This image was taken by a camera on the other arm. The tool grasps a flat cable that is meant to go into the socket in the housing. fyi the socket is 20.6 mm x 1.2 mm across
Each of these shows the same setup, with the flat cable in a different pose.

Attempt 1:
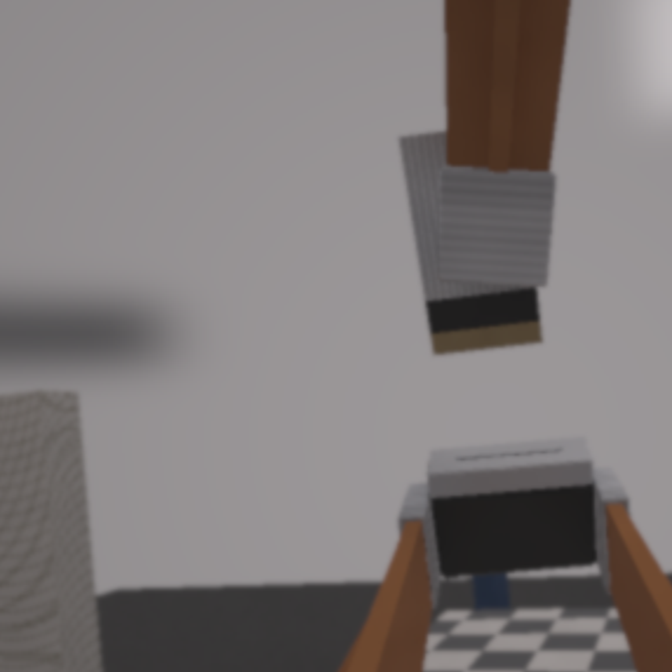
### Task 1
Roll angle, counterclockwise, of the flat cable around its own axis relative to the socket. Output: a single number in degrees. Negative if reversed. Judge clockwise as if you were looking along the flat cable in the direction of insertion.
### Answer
-1
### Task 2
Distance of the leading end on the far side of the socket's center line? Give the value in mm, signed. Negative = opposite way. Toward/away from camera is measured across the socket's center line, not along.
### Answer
0.0
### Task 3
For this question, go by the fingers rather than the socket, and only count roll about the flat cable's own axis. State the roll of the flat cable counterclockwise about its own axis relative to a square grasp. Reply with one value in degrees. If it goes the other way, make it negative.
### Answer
-1
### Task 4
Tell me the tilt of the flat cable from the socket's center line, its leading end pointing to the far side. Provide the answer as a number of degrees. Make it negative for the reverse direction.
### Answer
0
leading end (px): [487, 348]
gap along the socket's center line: 21.3 mm

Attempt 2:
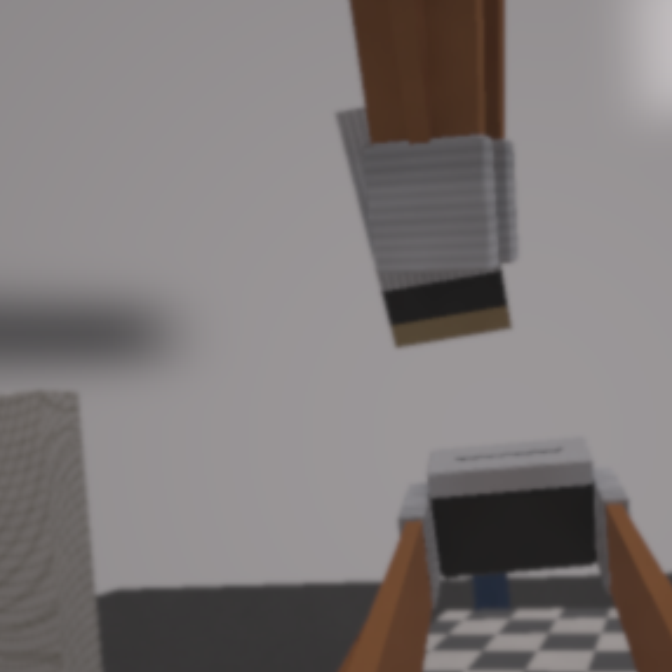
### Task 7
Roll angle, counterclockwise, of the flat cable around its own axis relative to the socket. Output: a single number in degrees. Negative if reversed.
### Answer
0
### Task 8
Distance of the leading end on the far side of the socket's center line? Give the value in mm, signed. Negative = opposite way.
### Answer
-7.6
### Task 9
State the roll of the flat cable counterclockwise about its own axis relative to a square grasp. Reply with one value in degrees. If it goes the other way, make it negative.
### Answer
18
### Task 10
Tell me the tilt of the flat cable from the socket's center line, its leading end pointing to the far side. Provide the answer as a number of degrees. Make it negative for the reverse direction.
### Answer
7
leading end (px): [453, 337]
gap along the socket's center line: 25.8 mm

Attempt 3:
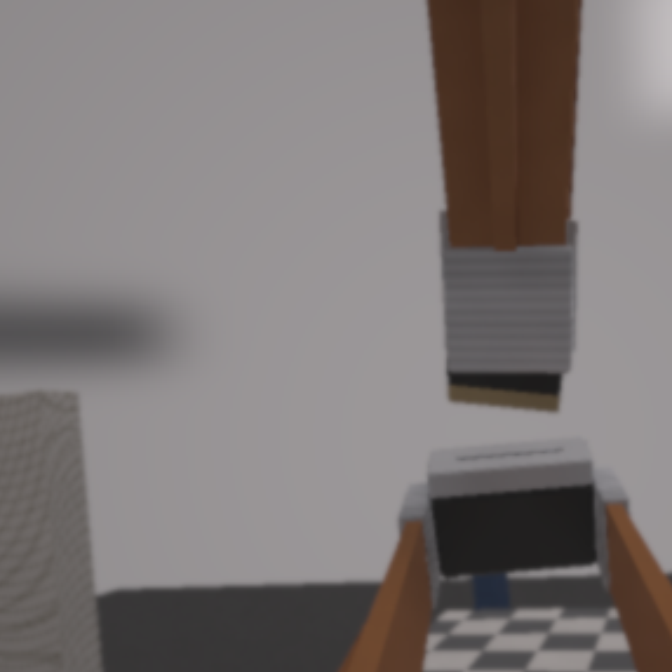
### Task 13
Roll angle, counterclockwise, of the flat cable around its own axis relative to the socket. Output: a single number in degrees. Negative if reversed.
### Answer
-10
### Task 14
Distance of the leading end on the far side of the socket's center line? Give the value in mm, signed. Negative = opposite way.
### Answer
-5.5
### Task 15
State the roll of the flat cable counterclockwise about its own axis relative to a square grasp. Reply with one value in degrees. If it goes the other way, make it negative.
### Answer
2
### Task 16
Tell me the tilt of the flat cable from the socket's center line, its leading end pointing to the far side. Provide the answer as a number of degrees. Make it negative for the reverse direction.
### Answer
23
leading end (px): [503, 406]
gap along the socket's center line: 11.9 mm

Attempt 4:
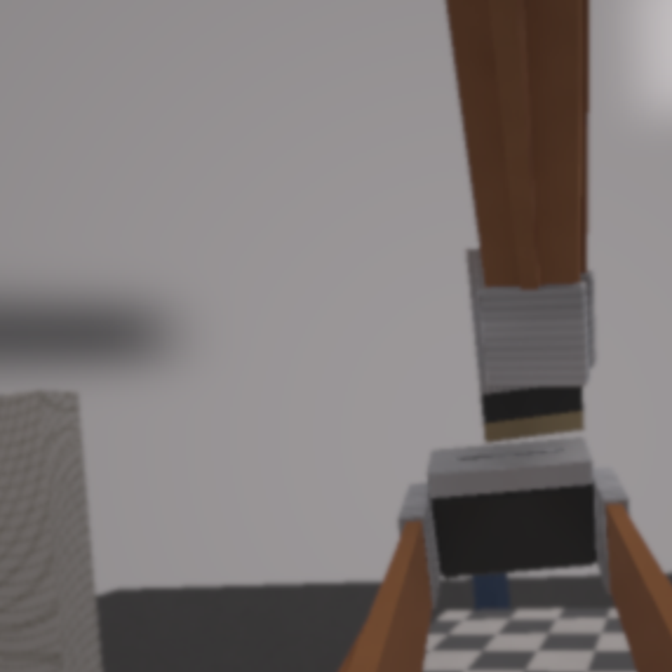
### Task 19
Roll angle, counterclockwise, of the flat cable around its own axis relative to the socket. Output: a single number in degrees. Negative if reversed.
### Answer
7
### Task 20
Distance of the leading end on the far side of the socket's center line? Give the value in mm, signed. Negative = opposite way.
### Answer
3.9
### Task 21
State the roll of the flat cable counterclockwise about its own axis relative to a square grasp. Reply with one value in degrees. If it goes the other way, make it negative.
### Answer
22
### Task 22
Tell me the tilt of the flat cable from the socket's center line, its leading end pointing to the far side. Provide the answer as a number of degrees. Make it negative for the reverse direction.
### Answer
-2
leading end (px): [535, 436]
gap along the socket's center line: 1.7 mm

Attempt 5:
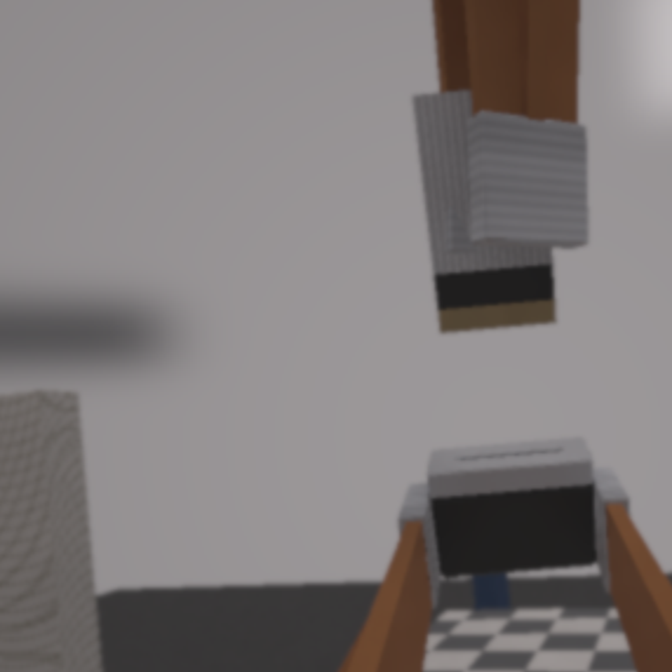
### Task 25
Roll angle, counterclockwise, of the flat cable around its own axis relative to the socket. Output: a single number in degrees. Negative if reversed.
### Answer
1
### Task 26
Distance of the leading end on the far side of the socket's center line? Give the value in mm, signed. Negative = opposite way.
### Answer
-5.8
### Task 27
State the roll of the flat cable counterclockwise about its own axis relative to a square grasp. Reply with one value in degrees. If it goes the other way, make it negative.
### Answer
-27
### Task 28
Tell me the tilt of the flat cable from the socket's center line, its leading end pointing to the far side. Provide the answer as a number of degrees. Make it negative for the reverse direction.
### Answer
0
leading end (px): [498, 327]
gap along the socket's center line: 26.3 mm

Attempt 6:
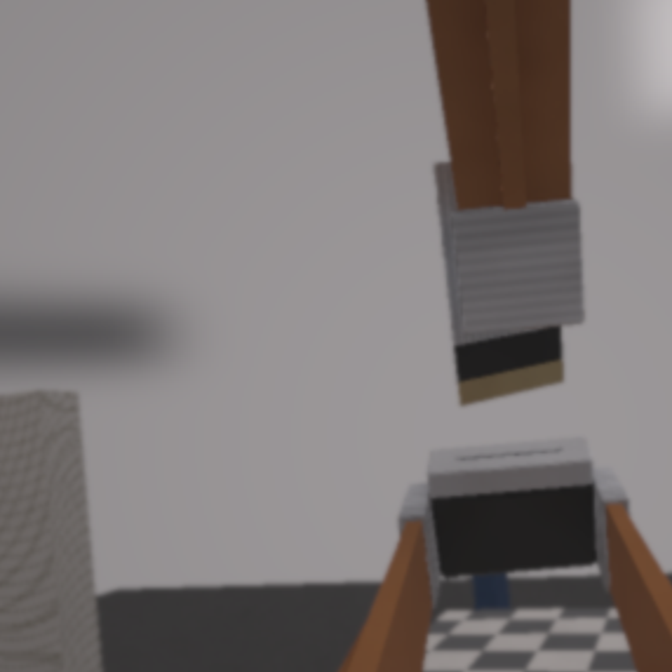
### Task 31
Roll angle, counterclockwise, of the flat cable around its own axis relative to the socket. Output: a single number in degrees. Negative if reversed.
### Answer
27
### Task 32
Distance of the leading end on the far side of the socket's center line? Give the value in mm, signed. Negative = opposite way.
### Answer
-12.2
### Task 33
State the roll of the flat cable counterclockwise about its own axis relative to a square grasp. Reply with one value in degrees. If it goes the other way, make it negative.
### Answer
27
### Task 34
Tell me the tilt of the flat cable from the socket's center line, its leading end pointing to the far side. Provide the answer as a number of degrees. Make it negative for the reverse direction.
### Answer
-3
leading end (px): [514, 393]
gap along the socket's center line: 16.4 mm

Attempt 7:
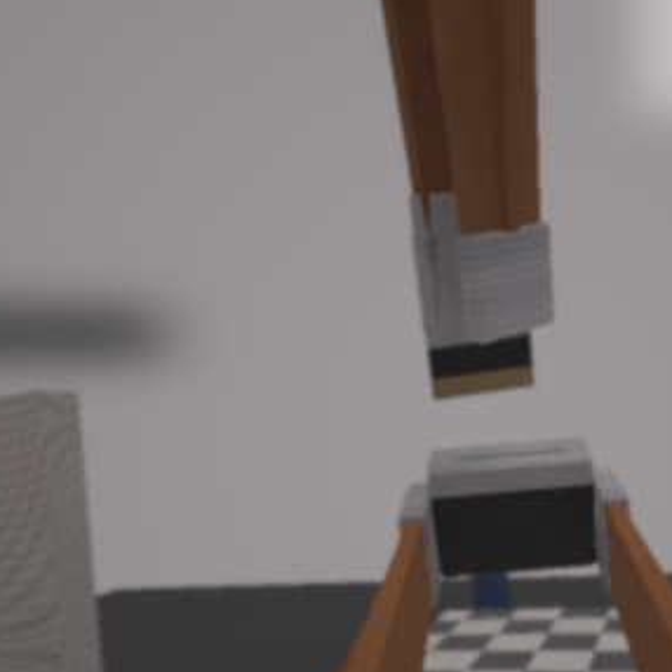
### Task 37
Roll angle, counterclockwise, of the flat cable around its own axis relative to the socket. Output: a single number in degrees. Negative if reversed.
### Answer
13
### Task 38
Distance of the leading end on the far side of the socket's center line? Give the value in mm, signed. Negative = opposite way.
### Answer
4.1
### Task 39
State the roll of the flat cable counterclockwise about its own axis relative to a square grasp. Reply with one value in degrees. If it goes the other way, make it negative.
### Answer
-29
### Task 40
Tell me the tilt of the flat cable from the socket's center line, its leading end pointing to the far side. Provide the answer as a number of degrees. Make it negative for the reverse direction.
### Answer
-3
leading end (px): [484, 392]
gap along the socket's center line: 11.5 mm

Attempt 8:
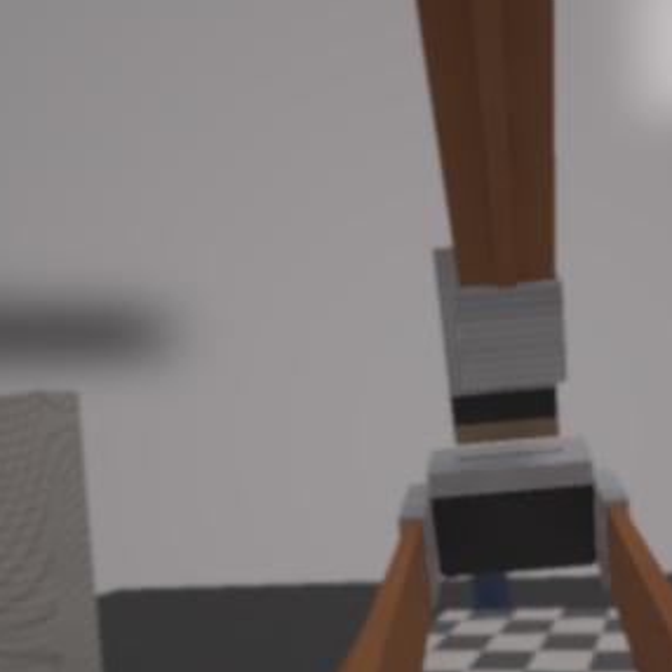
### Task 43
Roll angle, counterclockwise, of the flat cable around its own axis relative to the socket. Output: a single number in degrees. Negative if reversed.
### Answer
0
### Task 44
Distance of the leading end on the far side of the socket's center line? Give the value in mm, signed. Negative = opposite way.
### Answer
0.0
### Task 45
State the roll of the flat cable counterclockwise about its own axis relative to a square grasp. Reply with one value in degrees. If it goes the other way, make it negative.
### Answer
0
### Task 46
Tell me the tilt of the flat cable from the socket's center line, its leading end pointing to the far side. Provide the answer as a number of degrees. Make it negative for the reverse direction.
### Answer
0
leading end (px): [507, 440]
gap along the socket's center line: 2.9 mm
